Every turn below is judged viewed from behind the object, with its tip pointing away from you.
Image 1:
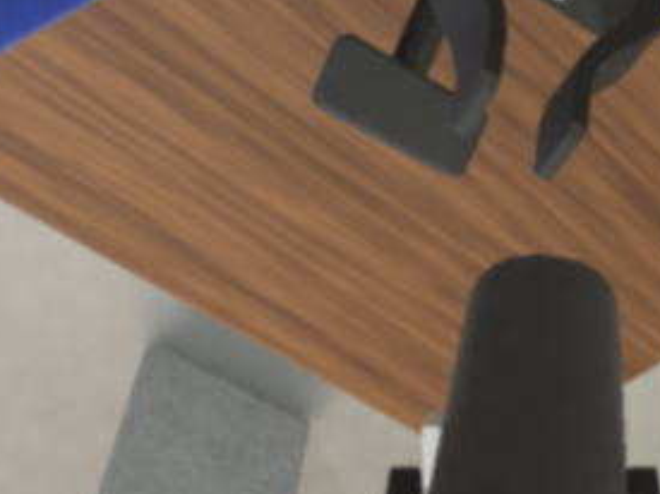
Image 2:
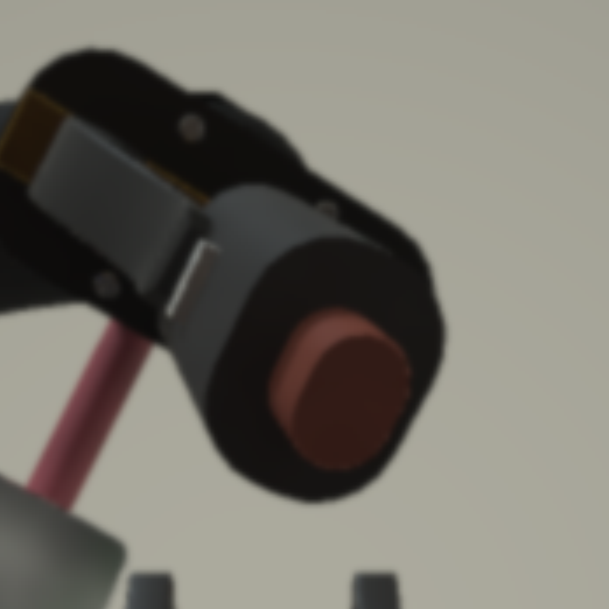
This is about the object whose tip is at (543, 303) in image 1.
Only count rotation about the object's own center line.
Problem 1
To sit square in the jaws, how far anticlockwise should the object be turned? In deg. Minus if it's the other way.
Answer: 4.2
